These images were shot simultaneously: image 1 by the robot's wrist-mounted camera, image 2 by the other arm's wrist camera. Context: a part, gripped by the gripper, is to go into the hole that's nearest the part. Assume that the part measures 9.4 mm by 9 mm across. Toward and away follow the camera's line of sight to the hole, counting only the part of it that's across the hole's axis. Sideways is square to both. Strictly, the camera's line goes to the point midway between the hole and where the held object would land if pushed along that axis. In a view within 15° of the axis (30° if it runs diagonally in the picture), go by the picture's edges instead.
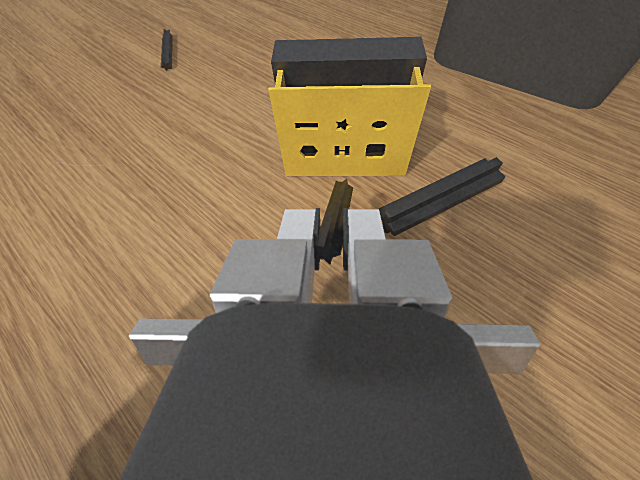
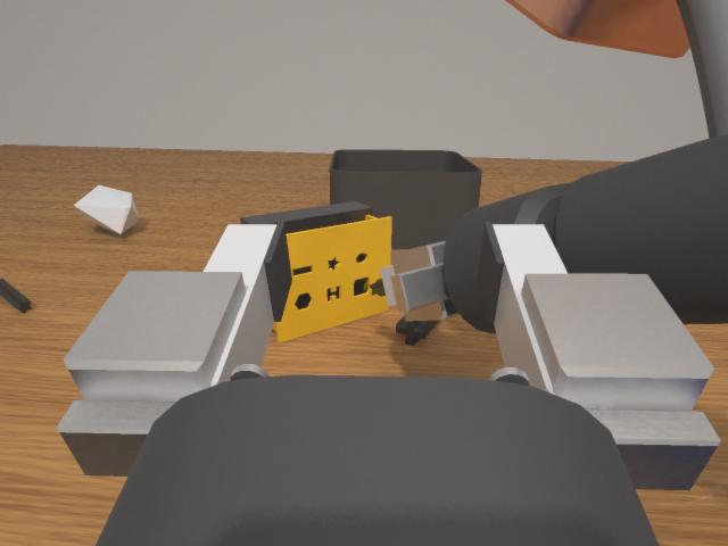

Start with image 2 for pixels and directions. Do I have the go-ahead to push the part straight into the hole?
Not yet. Tilt the part's rear end 19° toward the bottom of the picture and 23° further from the camera, pivoting on its tip. Then guide it straight in.
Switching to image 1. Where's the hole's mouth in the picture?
(342,126)
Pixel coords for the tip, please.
(343,186)
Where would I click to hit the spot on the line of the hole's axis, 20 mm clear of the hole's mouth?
(343,151)
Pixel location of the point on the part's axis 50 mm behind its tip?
(330,237)
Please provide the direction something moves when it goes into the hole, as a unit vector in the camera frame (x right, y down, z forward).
[0.03, -0.86, 0.50]
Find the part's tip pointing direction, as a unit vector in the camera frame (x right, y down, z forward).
[0.16, -0.51, 0.85]
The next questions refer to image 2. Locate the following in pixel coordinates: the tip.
(376,288)
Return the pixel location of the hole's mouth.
(333,264)
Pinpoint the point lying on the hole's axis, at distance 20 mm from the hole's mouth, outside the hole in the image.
(351,274)
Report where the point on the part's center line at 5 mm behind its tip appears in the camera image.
(380,287)
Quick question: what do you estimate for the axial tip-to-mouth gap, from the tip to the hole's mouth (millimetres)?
44.8 mm
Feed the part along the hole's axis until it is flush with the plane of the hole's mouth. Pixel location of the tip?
(333,264)
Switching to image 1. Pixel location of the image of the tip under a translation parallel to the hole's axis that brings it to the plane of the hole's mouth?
(342,126)
